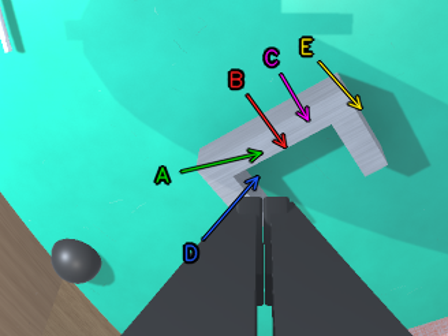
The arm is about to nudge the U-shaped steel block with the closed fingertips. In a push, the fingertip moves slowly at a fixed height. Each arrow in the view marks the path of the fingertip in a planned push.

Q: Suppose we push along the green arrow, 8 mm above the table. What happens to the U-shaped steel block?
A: It slides along with almost no turn.
